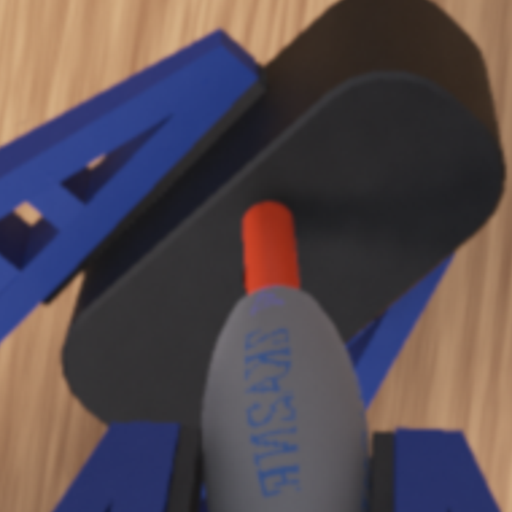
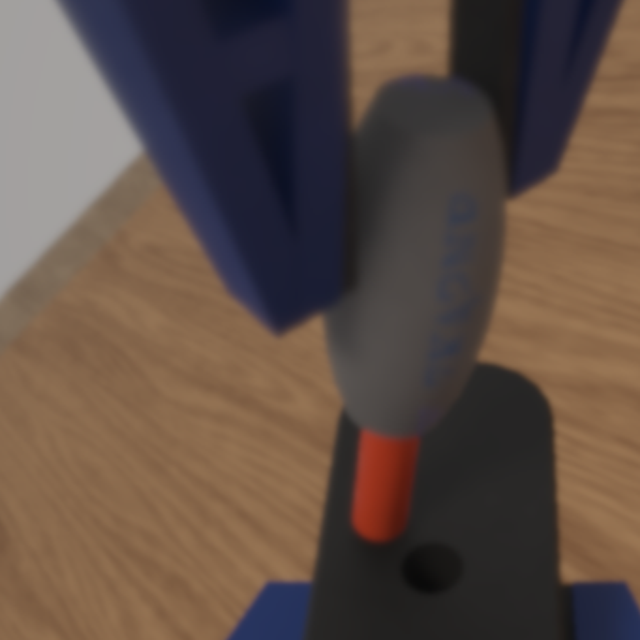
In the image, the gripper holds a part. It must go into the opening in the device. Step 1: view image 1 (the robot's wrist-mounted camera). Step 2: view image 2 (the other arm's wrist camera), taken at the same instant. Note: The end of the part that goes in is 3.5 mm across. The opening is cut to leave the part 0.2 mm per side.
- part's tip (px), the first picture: (267, 221)
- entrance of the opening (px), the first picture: (270, 278)
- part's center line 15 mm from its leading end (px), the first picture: (279, 367)
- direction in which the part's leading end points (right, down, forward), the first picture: [-0.11, -0.43, 0.89]
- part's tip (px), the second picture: (379, 520)
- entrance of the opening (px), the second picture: (432, 567)
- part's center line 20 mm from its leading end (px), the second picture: (409, 284)
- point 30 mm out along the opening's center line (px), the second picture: (411, 172)
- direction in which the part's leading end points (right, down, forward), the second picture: [-0.14, 0.82, 0.56]
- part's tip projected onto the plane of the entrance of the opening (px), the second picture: (380, 524)
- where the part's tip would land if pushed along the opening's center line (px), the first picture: (268, 218)
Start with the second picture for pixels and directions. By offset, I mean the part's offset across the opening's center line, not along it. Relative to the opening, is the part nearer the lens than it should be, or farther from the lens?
Farther
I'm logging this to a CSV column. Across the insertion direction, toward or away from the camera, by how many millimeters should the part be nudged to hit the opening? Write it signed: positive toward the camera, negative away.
3.9
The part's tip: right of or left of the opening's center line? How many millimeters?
3.1 mm left
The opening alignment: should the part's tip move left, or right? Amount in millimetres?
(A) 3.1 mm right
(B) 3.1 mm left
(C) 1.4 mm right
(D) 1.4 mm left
A
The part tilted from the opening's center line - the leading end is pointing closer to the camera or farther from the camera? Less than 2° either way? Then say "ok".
ok
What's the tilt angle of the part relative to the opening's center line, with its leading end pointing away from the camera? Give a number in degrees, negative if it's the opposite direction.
+1
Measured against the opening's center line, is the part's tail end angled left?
no
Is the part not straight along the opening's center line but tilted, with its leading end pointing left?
yes
